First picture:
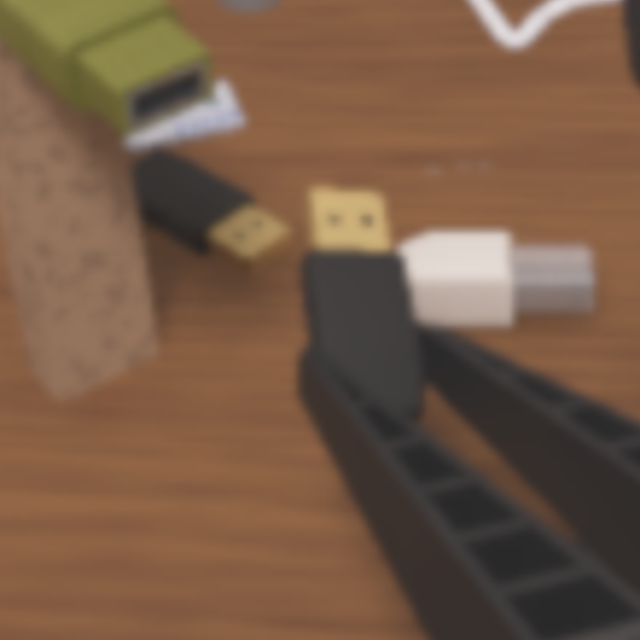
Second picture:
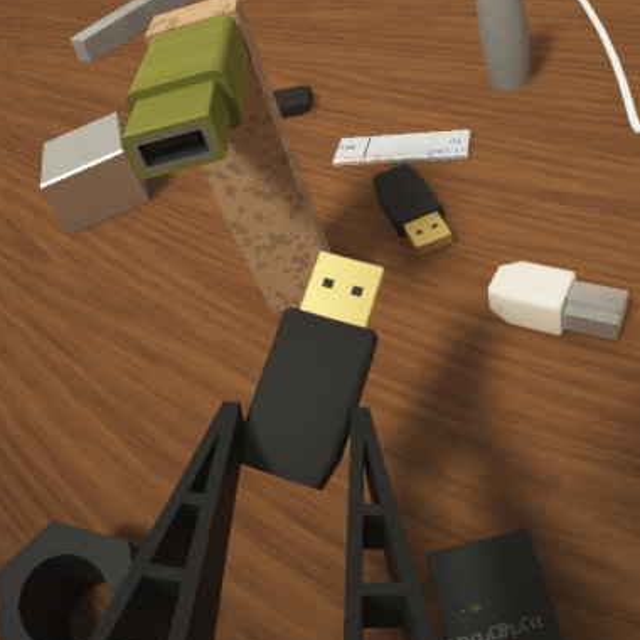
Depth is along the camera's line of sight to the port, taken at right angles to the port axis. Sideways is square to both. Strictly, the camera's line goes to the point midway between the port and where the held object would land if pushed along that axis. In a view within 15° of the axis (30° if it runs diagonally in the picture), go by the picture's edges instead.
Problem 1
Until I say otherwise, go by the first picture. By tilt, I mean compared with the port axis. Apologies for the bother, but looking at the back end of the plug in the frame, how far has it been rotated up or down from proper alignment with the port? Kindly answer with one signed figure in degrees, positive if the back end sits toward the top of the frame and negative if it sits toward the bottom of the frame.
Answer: -34°
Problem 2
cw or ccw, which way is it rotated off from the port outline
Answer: cw
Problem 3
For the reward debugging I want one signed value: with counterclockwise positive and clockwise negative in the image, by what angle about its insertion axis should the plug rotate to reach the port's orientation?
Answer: 13°
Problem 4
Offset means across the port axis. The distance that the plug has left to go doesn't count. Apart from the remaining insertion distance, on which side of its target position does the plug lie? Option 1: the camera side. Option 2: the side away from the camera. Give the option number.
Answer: 2
